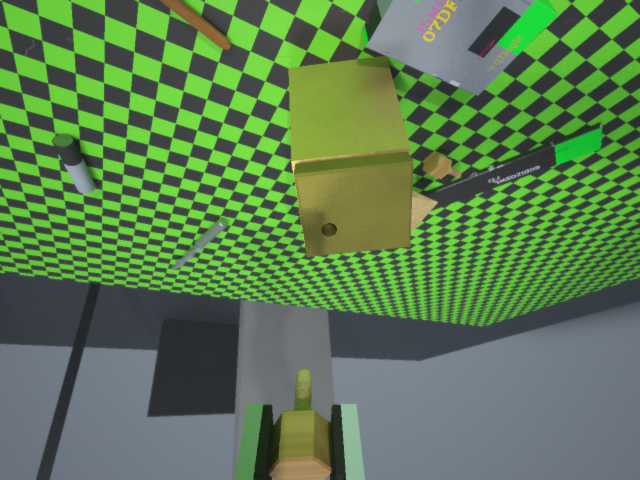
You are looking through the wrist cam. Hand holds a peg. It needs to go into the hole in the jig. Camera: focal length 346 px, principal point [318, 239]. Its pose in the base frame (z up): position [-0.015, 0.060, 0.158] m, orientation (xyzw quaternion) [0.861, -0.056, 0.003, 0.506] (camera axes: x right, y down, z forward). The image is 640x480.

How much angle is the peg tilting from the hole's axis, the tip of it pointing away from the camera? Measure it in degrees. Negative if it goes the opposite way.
0
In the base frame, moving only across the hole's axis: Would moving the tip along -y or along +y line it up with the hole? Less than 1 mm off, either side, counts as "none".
+y
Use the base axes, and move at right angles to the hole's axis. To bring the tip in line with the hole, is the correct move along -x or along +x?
+x
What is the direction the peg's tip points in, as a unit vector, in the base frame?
[0.01, -0.47, -0.88]
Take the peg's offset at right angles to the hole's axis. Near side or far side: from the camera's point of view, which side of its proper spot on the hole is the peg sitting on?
Far side
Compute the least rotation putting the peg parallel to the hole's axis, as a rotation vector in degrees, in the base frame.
[0, 1, 0]
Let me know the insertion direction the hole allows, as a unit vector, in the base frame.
[0.00, -0.47, -0.88]
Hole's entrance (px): [329, 229]
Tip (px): [304, 369]
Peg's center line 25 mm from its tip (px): [300, 457]
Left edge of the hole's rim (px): [321, 230]
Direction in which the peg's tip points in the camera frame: [0.00, -0.55, 0.84]
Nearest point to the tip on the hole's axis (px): [336, 335]
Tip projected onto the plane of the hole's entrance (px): [307, 258]
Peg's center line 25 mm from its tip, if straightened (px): [301, 457]
